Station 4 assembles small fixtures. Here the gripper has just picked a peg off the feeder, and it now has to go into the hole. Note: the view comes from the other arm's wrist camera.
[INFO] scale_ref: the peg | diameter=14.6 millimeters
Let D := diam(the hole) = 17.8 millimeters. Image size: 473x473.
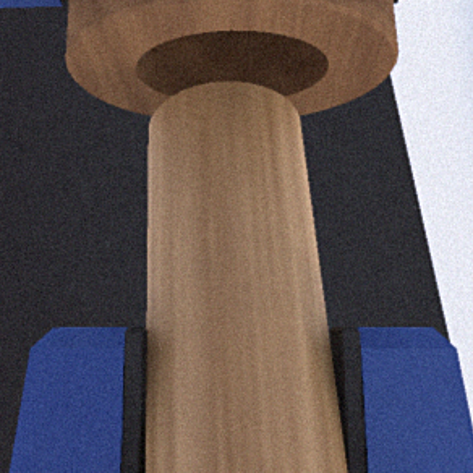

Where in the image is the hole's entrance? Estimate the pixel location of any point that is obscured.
(231, 70)
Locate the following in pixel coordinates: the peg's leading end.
(224, 130)
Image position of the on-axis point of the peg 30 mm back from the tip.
(245, 460)
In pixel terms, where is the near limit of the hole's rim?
(231, 30)
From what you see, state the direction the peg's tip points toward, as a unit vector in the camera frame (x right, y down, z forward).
[-0.03, -0.71, 0.70]
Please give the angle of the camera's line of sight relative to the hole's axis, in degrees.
68°
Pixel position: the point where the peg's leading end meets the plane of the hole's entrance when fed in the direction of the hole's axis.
(223, 92)
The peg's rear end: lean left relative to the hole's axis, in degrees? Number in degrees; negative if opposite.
-2
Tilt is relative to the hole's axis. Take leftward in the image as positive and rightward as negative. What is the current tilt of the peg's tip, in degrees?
2°
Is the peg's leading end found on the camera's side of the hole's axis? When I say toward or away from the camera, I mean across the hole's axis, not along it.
no
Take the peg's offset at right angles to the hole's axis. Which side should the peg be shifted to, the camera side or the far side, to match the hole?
The camera side, 5.7 mm.
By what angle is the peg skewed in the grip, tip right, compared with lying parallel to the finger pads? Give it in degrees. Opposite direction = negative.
-3
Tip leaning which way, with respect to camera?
Away from the camera.
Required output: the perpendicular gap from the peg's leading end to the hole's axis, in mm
5.8 mm
